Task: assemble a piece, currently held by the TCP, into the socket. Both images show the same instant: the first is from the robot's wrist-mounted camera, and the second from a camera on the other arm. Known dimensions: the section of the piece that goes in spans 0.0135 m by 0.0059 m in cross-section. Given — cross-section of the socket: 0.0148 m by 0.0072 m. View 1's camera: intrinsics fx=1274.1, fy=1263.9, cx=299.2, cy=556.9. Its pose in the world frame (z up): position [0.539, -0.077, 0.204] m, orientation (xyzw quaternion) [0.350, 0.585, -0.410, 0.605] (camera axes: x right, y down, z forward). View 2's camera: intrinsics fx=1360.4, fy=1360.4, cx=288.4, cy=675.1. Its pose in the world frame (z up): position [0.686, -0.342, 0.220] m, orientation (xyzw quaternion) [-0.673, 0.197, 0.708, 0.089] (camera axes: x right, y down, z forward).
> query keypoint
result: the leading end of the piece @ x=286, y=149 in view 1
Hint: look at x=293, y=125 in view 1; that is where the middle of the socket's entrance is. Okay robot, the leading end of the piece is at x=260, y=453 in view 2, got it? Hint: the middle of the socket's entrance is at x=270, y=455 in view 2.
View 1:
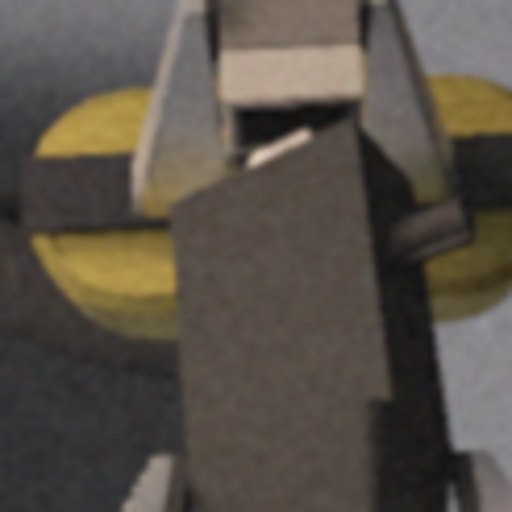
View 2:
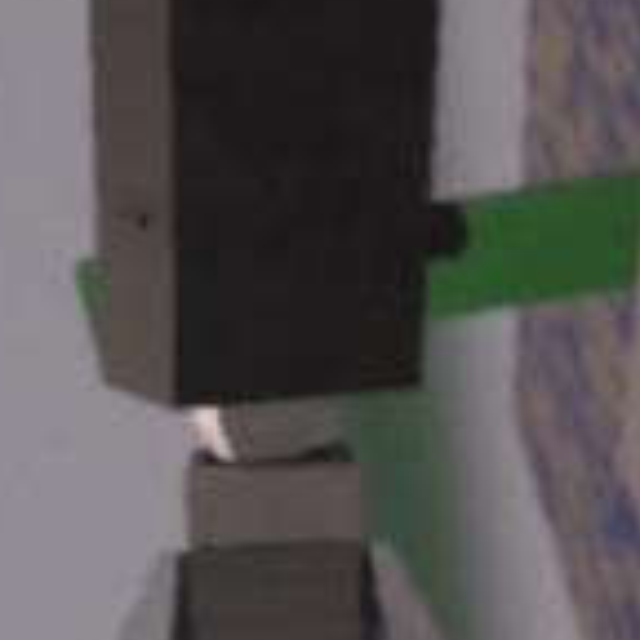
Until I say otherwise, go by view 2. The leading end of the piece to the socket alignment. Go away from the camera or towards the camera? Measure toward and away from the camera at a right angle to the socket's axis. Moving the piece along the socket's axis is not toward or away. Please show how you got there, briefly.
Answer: View 2: tip at x=260, y=453, socket at x=270, y=455
View 1: tip at x=286, y=149, socket at x=293, y=125
Let g be the gap along the axis, d the offset away from view 2's camera, and s the offset to the right in view 2
s ≈ -1.1 mm
In view 2 it looks 0.2 mm out along the axis: 0.98 g + 0.22 d = 0.2
In view 1 it looks 3.2 mm out along the axis: 0.78 g - 0.62 d = 3.2
Solving: g = 1.1 mm, d = -3.8 mm
Final answer: Away
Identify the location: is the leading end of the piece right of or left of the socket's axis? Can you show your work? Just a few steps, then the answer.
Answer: Tip at x=260, y=453, socket at x=270, y=455
Gap along the axis ≈ 1.1 mm
Pushed straight in, it lands at x=261, y=463
Its miss has a component of 10.1 px left
Scale that way ≈ 9.16 px/mm
Offset = 10.1 / 9.16 = 1.1 mm
Final answer: Left
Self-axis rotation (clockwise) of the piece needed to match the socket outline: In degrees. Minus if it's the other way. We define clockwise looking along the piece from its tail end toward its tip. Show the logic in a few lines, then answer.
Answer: Across its tip, its midline runs from x=225, y=457 to x=294, y=449
Matched to the socket, that would run from x=221, y=453 to x=300, y=454
So it's rolled about 30° counterclockwise
Final answer: 30
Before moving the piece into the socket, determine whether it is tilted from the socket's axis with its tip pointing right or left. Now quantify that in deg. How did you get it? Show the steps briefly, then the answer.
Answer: Tip at x=260, y=453
30 mm back along its center line: x=263, y=155
If it were straight, that would be at x=248, y=155
The difference has a component of 15.2 px right
At about 10.06 px/mm, that's 15.2 / 10.06 = 1.5 mm
Its tail end leans asin(1.5 / 30) = 3° that way, so its tip points left
Final answer: 3 degrees left
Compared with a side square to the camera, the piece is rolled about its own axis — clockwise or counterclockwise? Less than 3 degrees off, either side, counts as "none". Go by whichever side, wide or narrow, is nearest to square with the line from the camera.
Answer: Counterclockwise
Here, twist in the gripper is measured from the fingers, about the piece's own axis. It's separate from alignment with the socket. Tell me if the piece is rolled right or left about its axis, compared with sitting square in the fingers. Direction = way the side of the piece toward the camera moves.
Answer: Right
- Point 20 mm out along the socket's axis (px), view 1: x=299, y=249
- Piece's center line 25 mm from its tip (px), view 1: x=303, y=303
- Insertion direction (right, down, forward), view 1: [-0.04, -0.94, 0.34]
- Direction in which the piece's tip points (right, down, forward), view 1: [-0.09, -0.94, 0.34]
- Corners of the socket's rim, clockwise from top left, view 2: x=204, y=450, x=336, y=446, x=339, y=460, x=202, y=465
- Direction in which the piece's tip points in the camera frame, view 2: [-0.02, 0.93, 0.38]
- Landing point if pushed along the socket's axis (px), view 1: x=286, y=143
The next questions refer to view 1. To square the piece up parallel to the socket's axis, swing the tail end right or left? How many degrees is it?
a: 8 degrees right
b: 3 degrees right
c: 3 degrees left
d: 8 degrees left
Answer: c
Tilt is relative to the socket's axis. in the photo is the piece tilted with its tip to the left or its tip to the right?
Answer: left
